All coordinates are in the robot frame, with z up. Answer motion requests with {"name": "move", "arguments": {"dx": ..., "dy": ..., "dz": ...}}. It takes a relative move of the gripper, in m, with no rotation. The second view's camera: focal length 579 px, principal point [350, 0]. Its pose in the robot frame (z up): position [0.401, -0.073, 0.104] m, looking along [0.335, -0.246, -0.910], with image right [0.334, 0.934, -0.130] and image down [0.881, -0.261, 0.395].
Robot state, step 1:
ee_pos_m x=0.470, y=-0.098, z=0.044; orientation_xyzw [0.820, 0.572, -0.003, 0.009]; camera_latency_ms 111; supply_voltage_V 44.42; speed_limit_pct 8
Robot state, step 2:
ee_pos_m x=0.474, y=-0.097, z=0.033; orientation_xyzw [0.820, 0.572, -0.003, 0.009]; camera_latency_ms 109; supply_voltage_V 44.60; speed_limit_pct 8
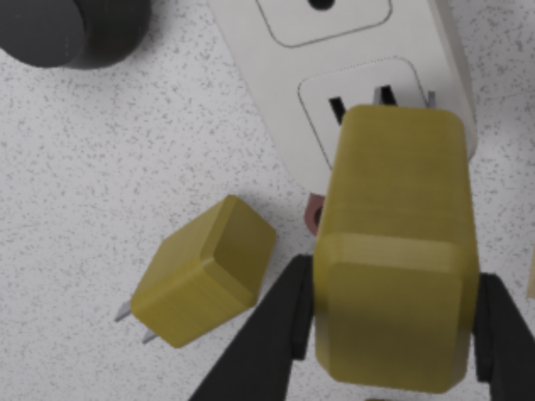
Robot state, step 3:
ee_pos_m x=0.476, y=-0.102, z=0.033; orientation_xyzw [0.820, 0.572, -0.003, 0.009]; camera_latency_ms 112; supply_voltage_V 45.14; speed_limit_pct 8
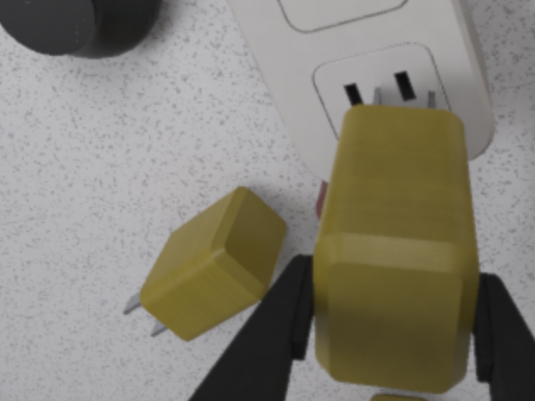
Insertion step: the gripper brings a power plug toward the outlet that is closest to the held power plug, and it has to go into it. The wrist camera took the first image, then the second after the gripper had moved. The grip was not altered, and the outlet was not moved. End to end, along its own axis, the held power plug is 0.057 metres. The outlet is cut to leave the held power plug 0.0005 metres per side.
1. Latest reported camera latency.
112 ms
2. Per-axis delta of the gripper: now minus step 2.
x=0.002, y=-0.005, z=0.000
